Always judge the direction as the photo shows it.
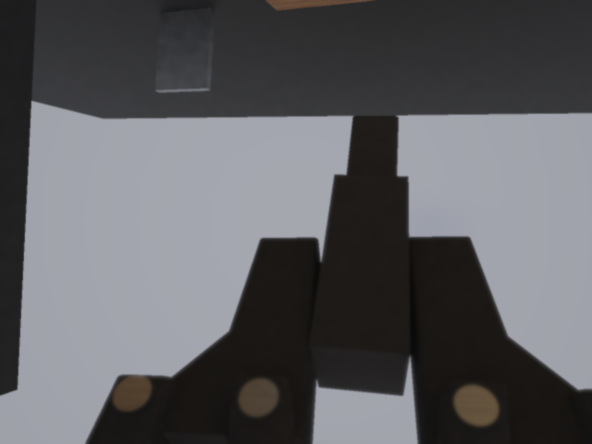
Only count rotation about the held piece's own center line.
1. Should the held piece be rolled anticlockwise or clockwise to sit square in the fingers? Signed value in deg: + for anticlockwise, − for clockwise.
0
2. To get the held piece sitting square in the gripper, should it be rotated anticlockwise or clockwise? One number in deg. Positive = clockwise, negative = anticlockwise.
0
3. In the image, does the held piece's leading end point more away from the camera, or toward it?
Away
